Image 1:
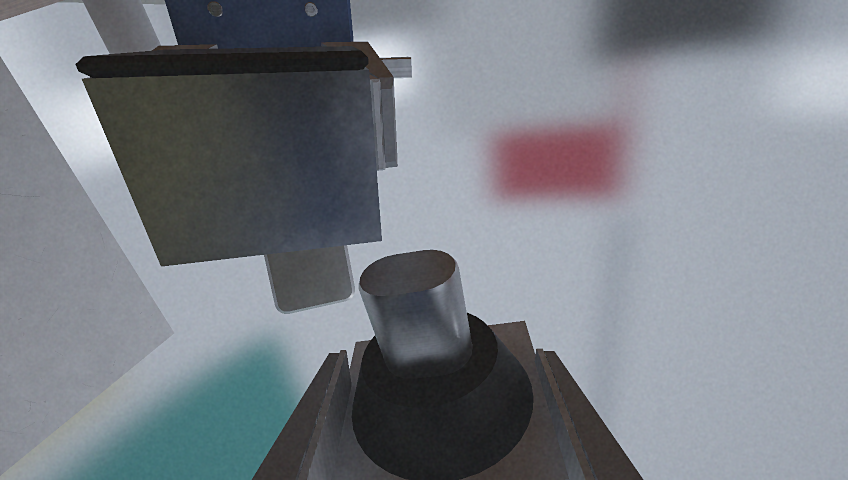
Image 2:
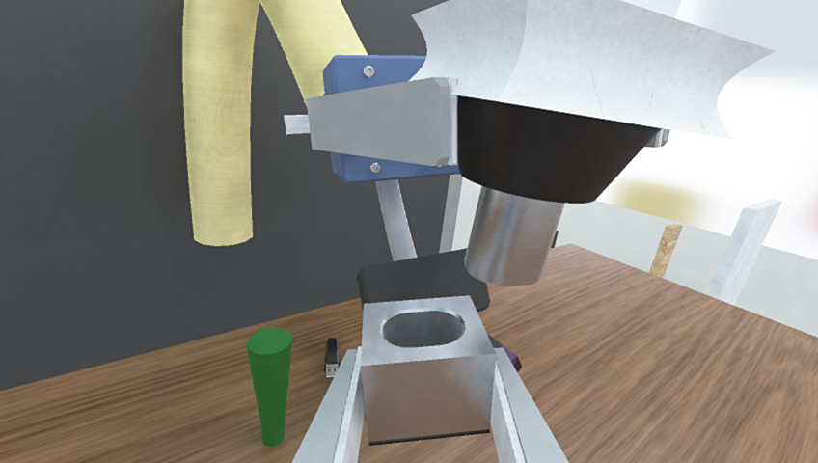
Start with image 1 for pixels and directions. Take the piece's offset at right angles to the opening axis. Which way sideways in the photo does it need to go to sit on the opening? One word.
left

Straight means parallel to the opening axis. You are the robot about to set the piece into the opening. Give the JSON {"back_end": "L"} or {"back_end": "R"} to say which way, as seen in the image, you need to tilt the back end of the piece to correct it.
{"back_end": "L"}

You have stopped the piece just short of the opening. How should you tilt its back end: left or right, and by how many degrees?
Left, 10°
